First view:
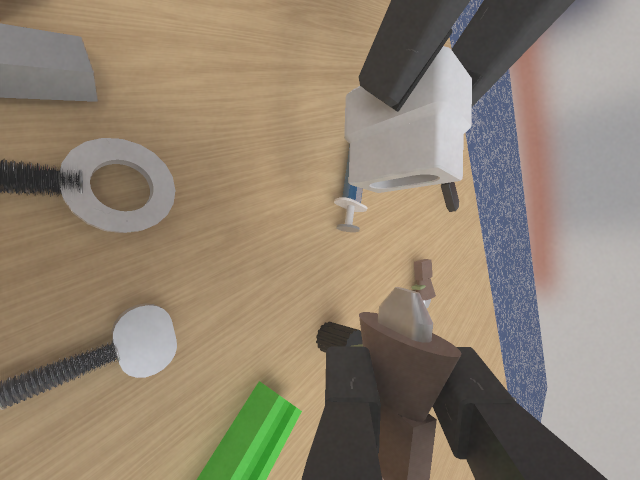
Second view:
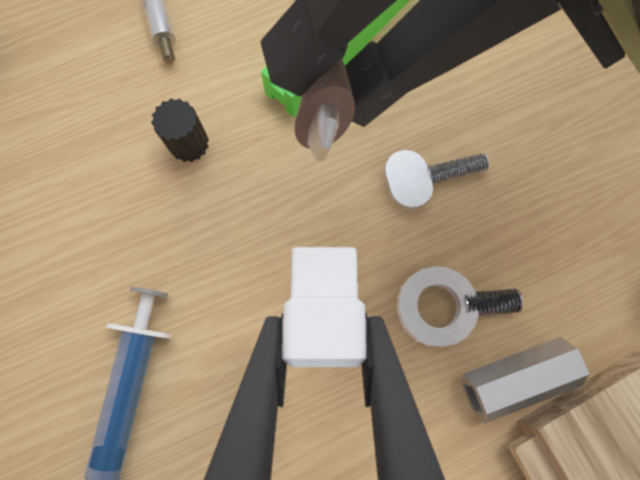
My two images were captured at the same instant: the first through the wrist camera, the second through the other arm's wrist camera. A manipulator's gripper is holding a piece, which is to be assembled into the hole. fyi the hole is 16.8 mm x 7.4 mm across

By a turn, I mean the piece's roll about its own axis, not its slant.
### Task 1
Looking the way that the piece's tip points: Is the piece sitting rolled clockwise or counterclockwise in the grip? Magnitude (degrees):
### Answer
31.3° clockwise
